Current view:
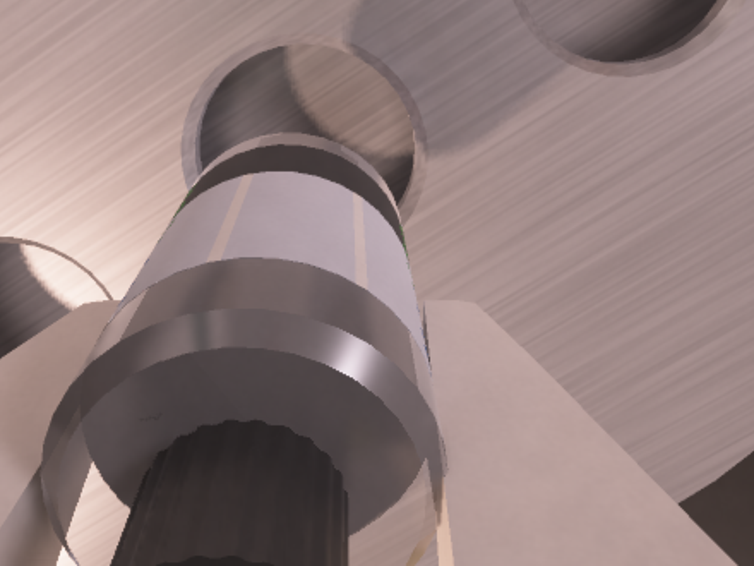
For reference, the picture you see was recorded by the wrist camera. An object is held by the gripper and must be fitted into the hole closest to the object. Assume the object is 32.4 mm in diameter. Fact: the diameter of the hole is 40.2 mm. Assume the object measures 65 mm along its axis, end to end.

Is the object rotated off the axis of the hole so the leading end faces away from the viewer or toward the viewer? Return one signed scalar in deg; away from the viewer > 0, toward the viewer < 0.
-3
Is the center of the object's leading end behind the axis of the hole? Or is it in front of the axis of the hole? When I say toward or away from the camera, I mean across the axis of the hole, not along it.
Behind
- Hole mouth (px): (305, 158)
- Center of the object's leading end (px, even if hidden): (292, 233)
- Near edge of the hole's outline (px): (337, 50)
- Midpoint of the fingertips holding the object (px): (281, 312)
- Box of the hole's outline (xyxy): [192, 45, 416, 262]
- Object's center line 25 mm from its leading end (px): (277, 320)
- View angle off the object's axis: 24°
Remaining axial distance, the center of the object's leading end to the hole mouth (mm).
Unclear when looking along the axis: probably 19 to 32 mm. A look from the side would settle it.
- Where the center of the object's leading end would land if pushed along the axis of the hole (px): (304, 190)
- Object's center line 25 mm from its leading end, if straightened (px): (271, 309)
